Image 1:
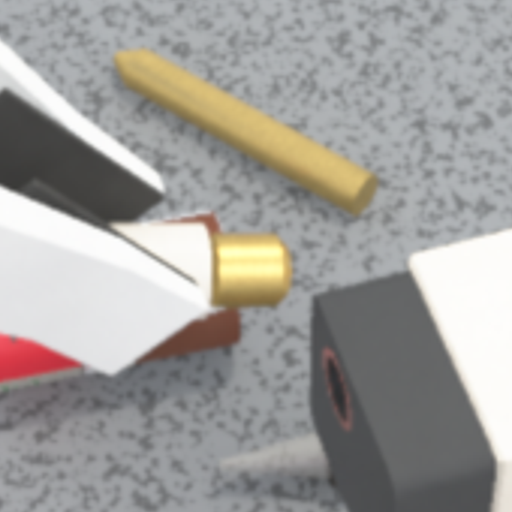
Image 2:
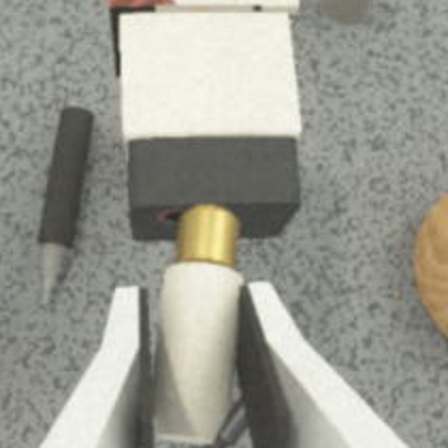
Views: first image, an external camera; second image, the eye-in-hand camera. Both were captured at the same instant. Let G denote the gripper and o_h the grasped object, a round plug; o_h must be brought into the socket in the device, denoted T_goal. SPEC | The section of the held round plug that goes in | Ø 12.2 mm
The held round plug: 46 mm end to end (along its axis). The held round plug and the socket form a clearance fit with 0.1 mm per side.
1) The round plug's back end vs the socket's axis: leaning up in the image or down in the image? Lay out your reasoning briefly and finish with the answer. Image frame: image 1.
Tip at (285, 270)
10 mm back along its center line: (226, 271)
If it were straight, that would be at (227, 284)
The difference has a component of 13.6 px up in the image
At about 6.09 px/mm, that's 13.6 / 6.09 = 2.2 mm
Its back end leans asin(2.2 / 10) = 13° that way, so its tip points down in the image
So: Up
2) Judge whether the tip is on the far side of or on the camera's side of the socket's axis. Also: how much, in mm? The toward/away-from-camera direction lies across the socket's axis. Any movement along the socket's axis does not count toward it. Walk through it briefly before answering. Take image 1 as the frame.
Image 1: tip at (285, 270), socket at (337, 389)
Image 2: tip at (210, 213), socket at (186, 216)
Let g be the gap along the axis, d the offset away from image 1's camera, and s the offset downward in image 1
s ≈ -22.0 mm
In image 1 it looks 3.1 mm out along the axis: 0.98 g + 0.2 d + 0.01 s = 3.1
In image 2 it looks 5.0 mm across the axis (right is positive): -0.61 d + 0.79 s = 5.0
Solving: g = 10.9 mm, d = -36.7 mm
So: 36.7 mm to the camera's side
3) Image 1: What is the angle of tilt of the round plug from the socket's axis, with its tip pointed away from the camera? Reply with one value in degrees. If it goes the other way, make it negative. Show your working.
If it were straight, the round plug would be seen about 79° from end-on
It's seen about 77° from end-on
Its back end leans 79 - 77 = 2° towards the camera, so its tip points away from the camera
So: 2
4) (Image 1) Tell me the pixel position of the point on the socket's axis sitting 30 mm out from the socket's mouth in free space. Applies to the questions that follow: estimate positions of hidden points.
(178, 430)
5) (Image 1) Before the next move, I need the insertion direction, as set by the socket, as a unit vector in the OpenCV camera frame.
[0.96, -0.24, 0.13]
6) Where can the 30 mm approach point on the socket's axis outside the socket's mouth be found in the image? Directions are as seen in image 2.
(191, 327)
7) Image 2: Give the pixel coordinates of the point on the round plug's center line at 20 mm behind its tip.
(200, 305)
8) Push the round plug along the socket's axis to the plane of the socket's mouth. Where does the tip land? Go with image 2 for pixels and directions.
(207, 164)
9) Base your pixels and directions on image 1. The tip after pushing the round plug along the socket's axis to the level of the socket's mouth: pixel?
(347, 254)
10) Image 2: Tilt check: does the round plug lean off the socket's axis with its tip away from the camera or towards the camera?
Away
